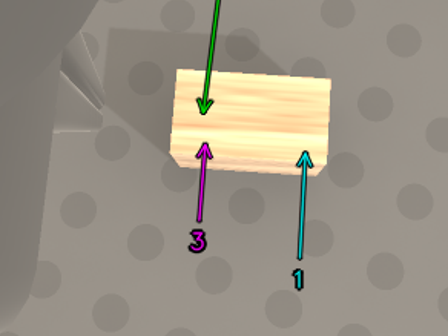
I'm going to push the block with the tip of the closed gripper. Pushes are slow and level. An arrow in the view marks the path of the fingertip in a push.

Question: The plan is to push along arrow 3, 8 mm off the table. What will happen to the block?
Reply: It slides, and turns clockwise by about 30° (seen from above).

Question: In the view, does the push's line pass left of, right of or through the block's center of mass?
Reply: Left of it

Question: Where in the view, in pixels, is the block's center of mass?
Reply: [250, 125]

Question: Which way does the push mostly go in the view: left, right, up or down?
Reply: up

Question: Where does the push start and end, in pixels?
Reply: From [199, 220] to [205, 144]
